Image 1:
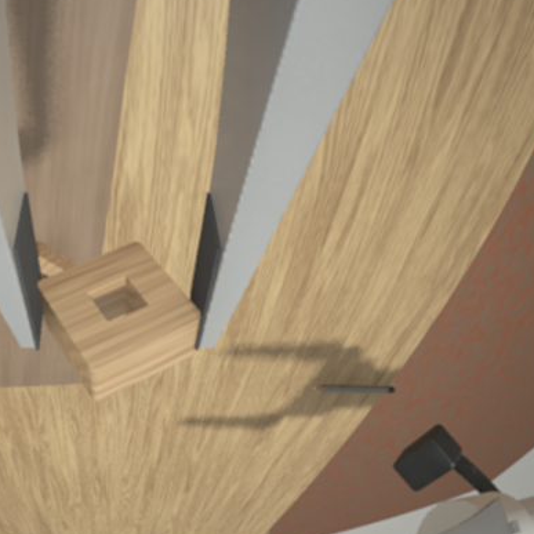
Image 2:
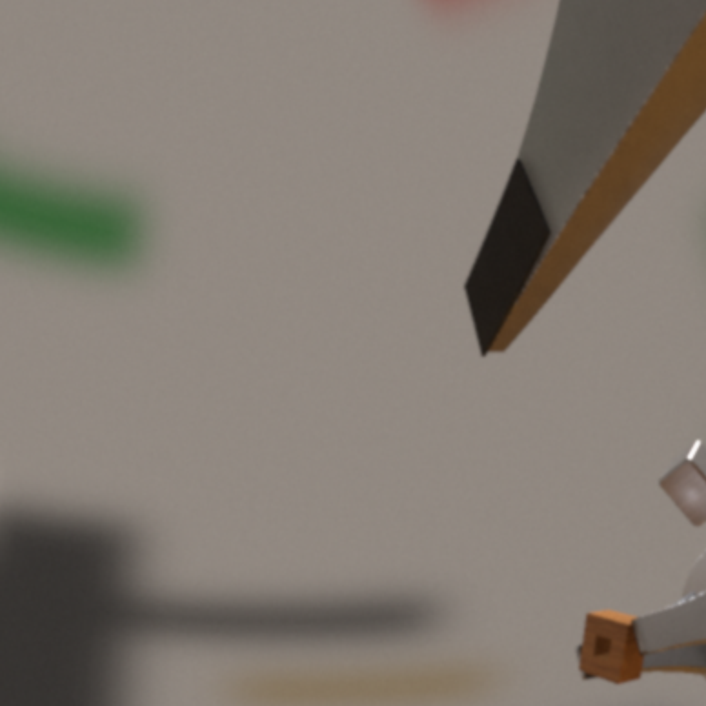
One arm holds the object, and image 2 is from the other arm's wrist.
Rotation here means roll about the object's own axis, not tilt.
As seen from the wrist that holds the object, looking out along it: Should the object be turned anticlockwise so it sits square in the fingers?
no

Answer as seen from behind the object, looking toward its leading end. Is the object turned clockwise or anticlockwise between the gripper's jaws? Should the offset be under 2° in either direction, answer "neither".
anticlockwise

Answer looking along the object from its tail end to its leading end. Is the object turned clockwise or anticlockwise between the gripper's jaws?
anticlockwise

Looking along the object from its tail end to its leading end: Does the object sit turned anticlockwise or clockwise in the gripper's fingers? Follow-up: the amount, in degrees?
30° anticlockwise
